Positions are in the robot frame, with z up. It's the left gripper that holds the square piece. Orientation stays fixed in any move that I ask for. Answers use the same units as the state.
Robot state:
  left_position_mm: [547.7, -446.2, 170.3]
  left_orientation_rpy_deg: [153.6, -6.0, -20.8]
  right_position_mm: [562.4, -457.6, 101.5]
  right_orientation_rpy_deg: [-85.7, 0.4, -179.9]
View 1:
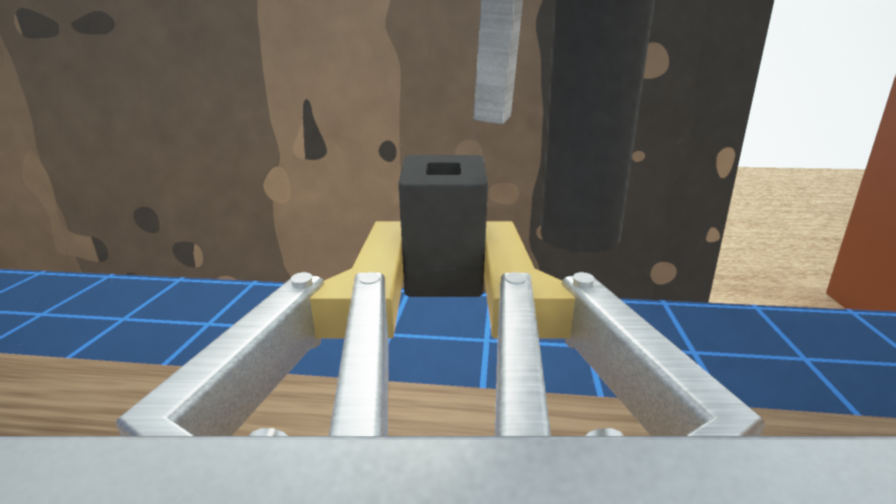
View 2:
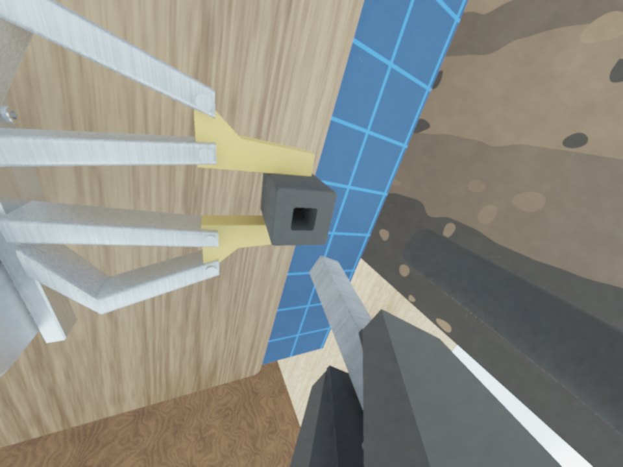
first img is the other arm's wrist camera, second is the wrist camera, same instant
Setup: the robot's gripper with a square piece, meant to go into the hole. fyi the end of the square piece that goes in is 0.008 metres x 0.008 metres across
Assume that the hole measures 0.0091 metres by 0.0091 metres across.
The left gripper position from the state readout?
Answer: [547.7, -446.2, 170.3]
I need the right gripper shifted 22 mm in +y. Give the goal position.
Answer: [562.4, -435.6, 101.5]
